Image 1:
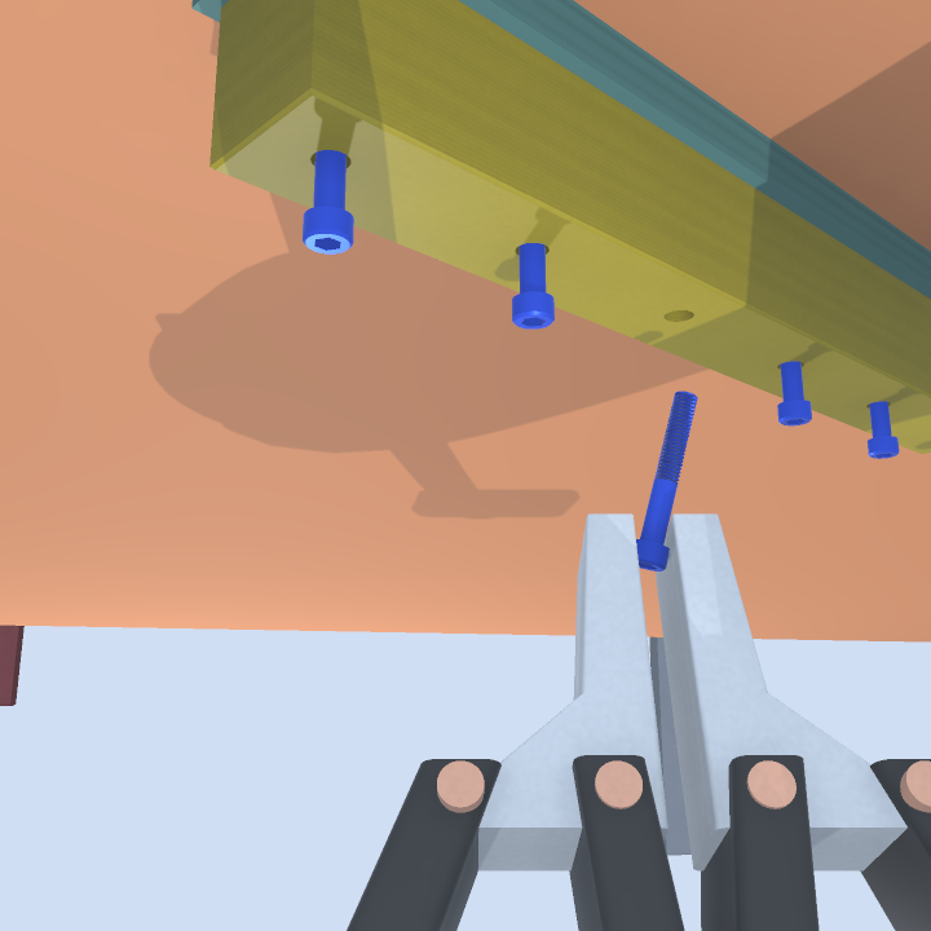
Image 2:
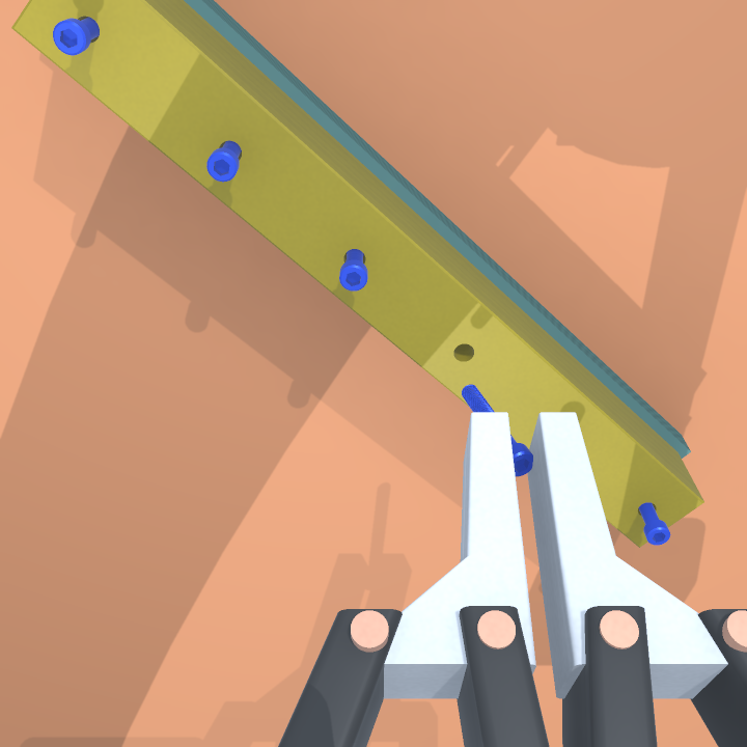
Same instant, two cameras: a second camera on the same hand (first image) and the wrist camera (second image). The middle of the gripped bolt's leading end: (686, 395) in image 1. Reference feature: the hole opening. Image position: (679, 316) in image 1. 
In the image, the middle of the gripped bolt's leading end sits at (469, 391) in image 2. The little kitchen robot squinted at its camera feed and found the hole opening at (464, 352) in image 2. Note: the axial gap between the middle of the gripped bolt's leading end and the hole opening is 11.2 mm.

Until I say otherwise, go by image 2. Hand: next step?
Tilt the gripped bolt's back end 15.1 deg to the left and 3.5 deg toward the viewer, pivoting on its tip. Move the gripped bolt 1.4 mm toward the viewer. Then slide it straight in.
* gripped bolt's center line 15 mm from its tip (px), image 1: (659, 509)
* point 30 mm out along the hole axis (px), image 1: (691, 547)
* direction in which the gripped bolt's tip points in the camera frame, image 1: [0.27, -0.93, 0.24]
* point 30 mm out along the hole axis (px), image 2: (481, 447)
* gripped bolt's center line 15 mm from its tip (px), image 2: (502, 439)
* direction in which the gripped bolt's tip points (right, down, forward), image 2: [-0.27, -0.49, 0.83]
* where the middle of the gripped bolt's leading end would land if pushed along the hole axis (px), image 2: (463, 359)
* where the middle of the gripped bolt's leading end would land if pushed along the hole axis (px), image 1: (681, 311)

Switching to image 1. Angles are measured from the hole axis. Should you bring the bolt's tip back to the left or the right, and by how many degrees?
The left, 15.0°

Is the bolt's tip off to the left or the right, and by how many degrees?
The right, 15.0°

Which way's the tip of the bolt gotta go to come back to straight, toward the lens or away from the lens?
Toward

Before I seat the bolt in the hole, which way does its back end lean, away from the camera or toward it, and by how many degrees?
Toward the camera, by 3.5 degrees.
